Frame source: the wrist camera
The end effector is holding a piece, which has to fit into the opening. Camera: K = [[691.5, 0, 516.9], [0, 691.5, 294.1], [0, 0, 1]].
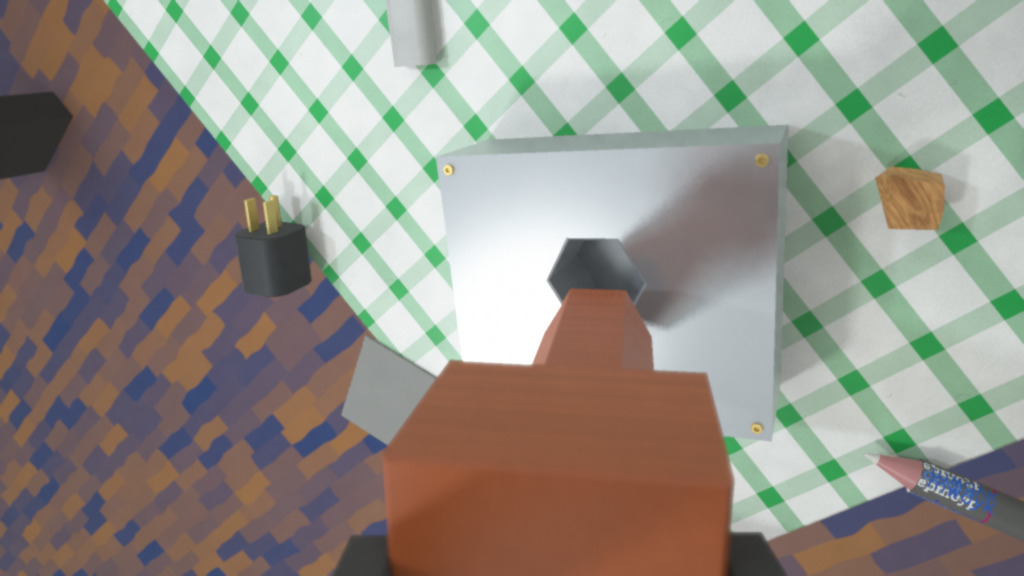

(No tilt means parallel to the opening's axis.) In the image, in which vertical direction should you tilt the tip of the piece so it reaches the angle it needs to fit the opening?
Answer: Up
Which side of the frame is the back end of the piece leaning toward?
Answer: Right
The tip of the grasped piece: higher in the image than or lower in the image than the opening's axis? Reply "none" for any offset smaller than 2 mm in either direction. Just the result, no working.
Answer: lower
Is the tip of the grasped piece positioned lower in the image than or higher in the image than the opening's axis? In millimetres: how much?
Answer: 10.8 mm lower
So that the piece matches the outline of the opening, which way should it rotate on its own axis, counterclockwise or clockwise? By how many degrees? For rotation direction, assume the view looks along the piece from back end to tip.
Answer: 4 deg counterclockwise
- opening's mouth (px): [594, 282]
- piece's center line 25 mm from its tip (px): [593, 357]
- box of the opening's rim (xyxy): [550, 240, 640, 323]
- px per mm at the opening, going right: 2.4
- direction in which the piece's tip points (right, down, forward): [0.16, -0.27, 0.95]
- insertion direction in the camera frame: [0.39, -0.33, 0.86]
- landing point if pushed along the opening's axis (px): [614, 310]
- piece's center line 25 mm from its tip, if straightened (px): [575, 362]
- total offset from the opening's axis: 14.0 mm
